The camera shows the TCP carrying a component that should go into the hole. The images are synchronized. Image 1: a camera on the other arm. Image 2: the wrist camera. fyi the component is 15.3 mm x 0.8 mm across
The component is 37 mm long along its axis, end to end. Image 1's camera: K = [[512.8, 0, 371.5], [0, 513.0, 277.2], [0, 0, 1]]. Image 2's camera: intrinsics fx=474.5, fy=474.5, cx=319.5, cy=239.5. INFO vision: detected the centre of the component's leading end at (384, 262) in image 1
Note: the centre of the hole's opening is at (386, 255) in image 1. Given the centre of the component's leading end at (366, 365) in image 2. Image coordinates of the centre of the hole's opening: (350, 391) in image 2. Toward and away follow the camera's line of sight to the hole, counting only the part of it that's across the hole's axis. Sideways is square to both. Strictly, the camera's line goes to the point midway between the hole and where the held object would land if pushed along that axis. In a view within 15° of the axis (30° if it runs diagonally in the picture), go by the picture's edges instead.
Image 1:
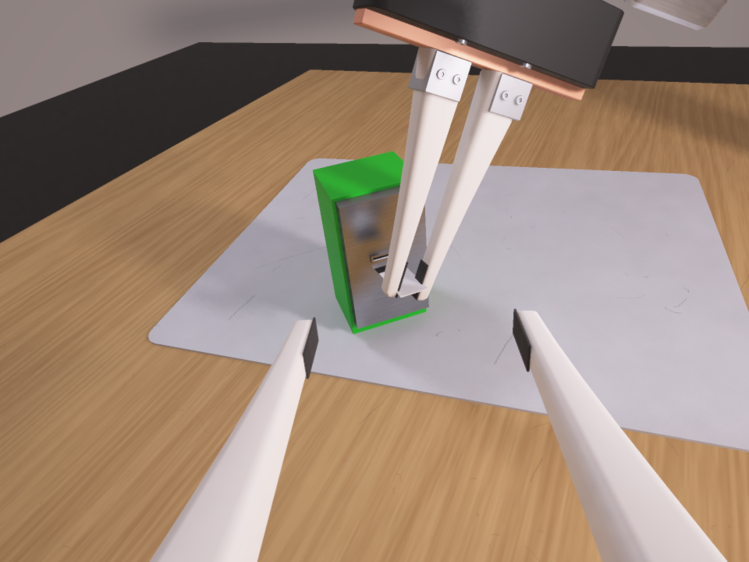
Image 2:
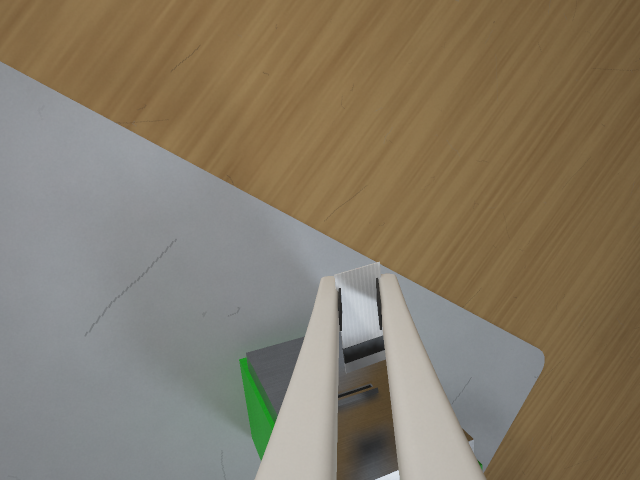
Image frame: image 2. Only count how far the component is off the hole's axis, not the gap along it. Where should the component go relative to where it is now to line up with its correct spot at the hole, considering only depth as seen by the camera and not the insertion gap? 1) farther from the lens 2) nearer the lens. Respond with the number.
1
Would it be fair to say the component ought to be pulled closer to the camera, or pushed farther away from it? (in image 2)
pushed
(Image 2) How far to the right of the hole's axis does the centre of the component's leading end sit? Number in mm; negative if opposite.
6.1
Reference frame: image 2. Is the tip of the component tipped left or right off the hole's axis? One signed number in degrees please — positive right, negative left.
1
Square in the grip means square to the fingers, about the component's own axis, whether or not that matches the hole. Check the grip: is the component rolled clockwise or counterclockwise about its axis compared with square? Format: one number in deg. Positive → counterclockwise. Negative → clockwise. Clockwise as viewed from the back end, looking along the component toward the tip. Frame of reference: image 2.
24
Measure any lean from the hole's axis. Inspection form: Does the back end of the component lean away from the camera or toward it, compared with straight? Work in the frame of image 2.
The back end leans 7° toward the camera.
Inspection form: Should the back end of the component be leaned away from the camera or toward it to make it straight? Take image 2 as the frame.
The back end should be leaned 7° away from the camera.
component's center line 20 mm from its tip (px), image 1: (400, 277)
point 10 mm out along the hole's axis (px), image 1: (392, 264)
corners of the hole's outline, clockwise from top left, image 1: (373, 258), (399, 251), (399, 253), (373, 260)
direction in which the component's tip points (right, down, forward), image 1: [-0.38, -0.43, 0.82]
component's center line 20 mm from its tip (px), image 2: (361, 315)
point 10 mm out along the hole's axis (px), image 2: (348, 366)
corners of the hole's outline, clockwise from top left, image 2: (328, 397), (370, 384), (372, 386), (330, 400)
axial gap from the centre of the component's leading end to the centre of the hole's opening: 11.1 mm
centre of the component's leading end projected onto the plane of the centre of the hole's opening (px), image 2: (368, 393)
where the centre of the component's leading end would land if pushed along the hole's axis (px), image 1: (378, 252)
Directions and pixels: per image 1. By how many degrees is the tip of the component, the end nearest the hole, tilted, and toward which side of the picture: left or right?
6° to the left
